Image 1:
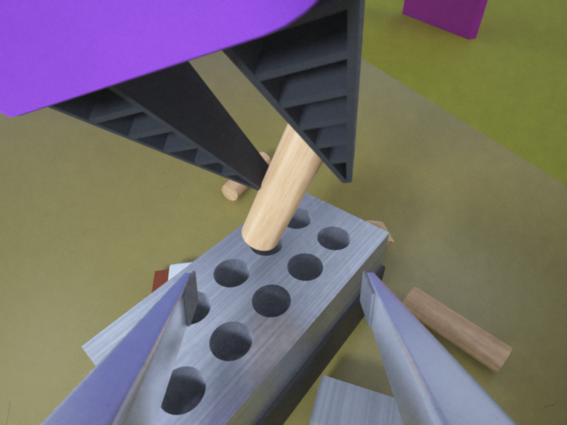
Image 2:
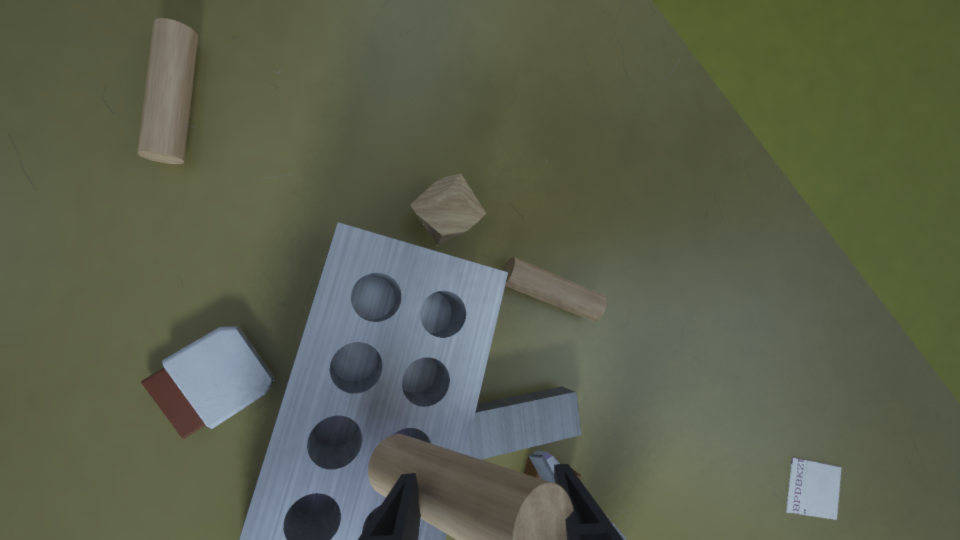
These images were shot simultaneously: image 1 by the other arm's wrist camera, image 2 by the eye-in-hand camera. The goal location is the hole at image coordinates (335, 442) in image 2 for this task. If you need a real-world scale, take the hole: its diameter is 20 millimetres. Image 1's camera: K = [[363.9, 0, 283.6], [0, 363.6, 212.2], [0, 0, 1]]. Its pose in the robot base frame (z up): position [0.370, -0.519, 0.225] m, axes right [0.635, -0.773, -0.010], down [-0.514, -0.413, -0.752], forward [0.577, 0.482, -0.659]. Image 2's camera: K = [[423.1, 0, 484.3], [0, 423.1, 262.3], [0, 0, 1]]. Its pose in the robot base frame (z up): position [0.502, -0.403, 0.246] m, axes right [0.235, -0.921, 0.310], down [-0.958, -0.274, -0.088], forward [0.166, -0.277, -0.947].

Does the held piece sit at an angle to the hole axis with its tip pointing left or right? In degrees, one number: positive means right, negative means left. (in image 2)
-21

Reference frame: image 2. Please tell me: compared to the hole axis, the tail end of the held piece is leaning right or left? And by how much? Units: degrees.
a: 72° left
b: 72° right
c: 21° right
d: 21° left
c

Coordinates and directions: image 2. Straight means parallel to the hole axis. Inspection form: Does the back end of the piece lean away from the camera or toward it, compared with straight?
The back end leans 2° toward the camera.

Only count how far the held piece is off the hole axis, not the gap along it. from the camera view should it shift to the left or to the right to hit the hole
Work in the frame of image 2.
to the left
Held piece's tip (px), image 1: (260, 235)
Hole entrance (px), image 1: (231, 272)
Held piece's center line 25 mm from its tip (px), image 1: (278, 199)
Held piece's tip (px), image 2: (394, 464)
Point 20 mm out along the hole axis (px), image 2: (333, 460)
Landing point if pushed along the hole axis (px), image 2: (385, 432)
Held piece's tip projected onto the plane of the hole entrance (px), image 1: (263, 281)
